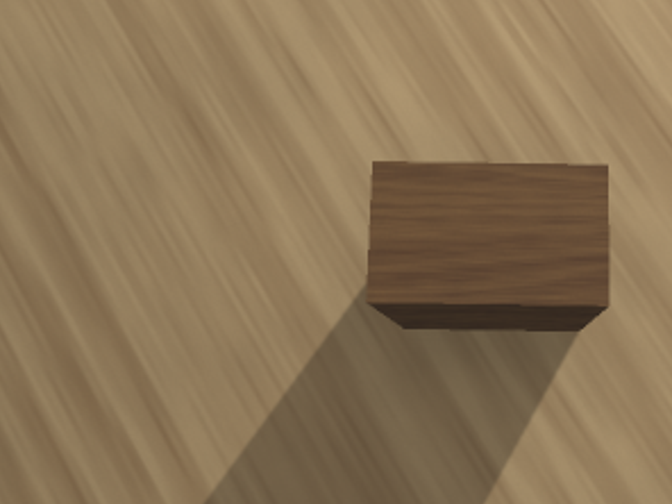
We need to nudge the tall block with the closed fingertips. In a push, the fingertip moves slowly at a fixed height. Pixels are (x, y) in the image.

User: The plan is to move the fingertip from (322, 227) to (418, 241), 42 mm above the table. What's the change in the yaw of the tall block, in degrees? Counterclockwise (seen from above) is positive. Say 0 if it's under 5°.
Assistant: 0
